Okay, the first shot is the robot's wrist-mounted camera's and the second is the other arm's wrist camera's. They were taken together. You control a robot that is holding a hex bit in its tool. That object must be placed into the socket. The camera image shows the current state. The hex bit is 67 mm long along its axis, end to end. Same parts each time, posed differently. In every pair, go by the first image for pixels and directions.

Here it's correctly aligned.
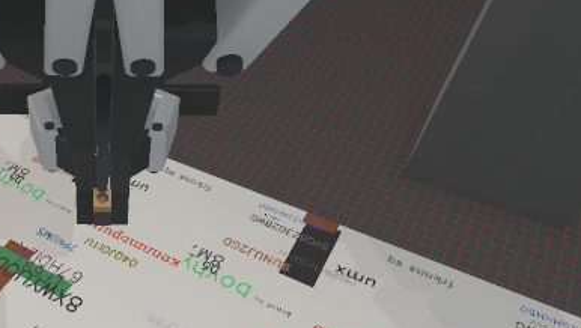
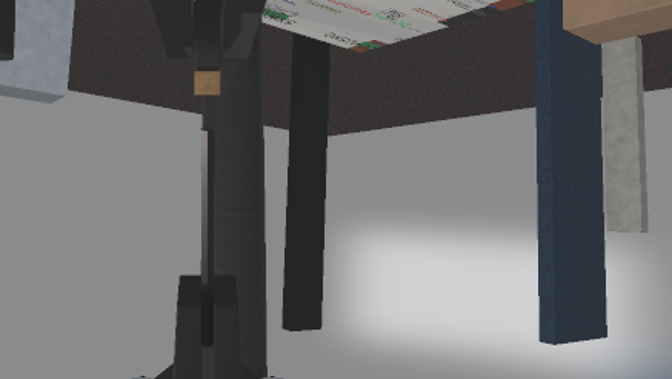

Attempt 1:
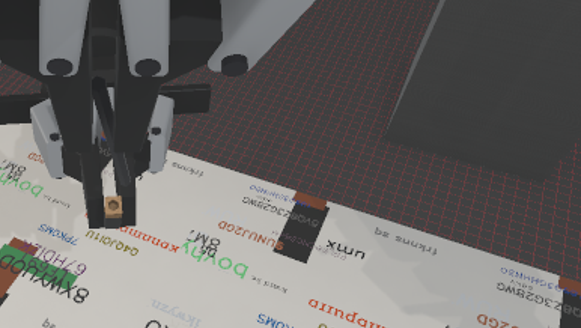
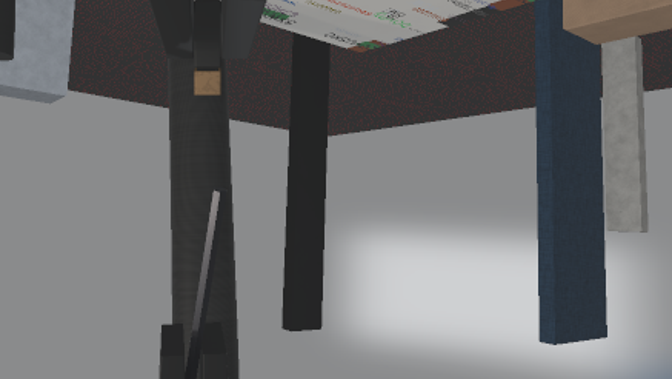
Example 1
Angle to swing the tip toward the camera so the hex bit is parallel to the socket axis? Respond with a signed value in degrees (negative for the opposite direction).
1
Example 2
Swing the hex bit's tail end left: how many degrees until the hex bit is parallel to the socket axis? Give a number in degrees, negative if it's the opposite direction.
-8
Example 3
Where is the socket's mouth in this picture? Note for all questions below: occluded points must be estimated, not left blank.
(113, 205)
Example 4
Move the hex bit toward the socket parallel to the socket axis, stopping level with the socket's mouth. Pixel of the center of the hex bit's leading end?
(122, 204)
